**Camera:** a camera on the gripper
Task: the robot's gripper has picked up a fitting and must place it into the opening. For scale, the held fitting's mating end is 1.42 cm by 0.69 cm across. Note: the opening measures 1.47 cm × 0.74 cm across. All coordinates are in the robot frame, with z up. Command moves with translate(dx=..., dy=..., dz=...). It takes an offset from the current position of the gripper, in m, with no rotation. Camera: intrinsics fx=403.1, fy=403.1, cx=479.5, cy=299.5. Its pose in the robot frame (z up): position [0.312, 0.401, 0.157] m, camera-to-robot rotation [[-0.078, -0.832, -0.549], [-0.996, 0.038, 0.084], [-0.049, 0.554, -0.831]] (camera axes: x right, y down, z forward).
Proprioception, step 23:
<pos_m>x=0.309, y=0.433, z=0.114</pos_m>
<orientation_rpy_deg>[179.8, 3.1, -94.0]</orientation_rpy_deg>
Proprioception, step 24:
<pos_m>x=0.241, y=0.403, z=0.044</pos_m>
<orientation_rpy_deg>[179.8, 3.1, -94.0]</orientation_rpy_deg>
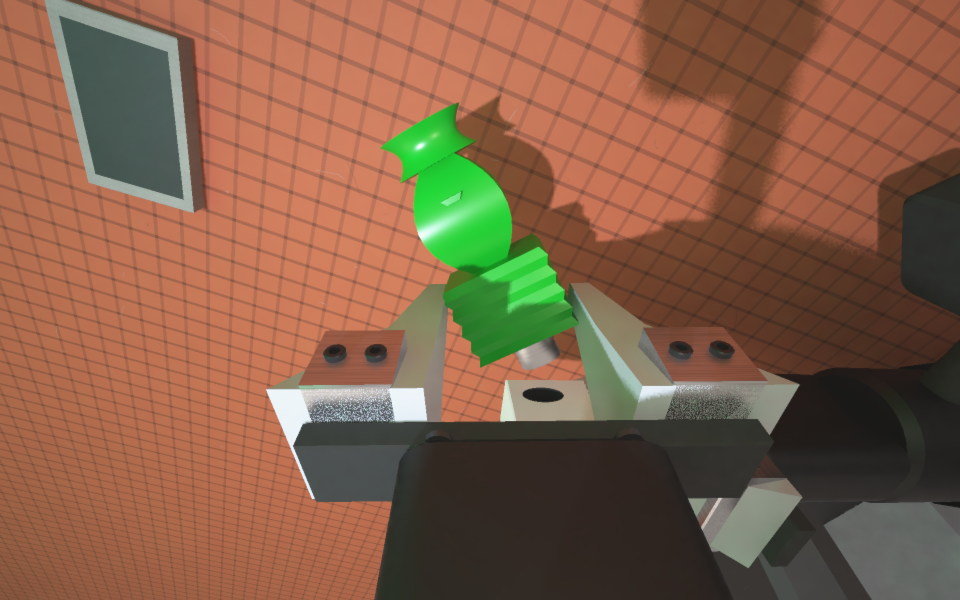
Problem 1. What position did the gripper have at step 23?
x=0.309, y=0.433, z=0.114
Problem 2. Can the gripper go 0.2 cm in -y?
translate(dx=0.000, dy=-0.002, dz=0.000)
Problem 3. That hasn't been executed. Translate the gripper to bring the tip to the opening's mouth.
translate(dx=-0.012, dy=0.000, dz=0.004)
